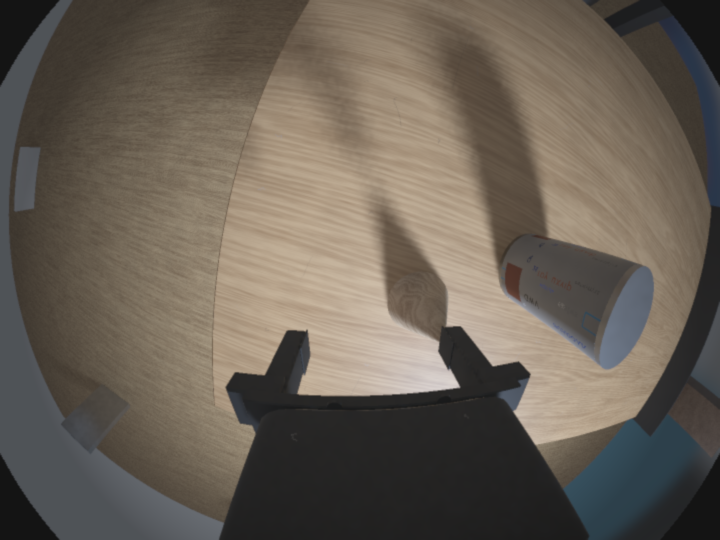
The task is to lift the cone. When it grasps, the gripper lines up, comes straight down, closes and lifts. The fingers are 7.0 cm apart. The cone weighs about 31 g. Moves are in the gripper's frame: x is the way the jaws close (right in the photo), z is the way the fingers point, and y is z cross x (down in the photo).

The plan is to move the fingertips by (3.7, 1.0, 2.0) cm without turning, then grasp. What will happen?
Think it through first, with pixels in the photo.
Open fingertips: (375, 338) and (479, 331)
Their height above the table: 5.8 cm
Way in: clear.
The fingers overlap it by 0.8 cm from their tips.
Width at the pads: 0.8 cm
Once gripped, the pads press on it about 20° from head-on.
Weight: about 31 g
Center of mass: (423, 310), 0.0 cm horizontally from the middle of where it's gripped
The pads can hold that.
Answer: It's held firmly, and lifts cleanly.

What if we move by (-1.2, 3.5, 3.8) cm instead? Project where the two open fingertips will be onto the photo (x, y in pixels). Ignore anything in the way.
(305, 355) and (401, 354)

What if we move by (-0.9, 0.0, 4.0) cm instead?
(305, 311) and (408, 310)
